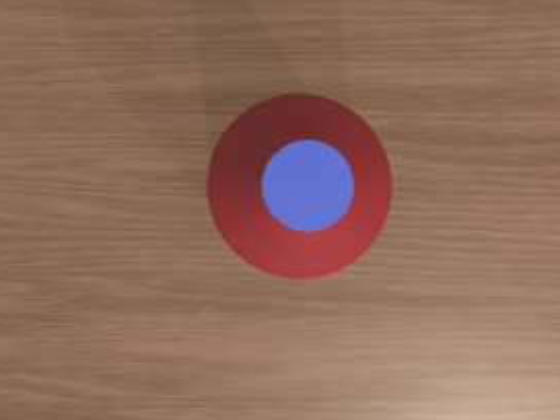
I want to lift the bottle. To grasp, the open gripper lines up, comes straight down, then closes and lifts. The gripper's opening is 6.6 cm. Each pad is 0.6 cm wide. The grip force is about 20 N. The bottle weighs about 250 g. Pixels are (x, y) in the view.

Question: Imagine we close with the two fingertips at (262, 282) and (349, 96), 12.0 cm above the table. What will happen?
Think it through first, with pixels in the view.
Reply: Way in: clear.
The fingers overlap it by 1.3 cm from their tips.
Width at the pads: 2.7 cm
Once gripped, the pads press on it head-on.
Weight: about 250 g
Center of mass: (292, 185), 0.2 cm horizontally from the middle of where it's gripped
The pads can hold that.
Answer: It's held firmly, and lifts cleanly.
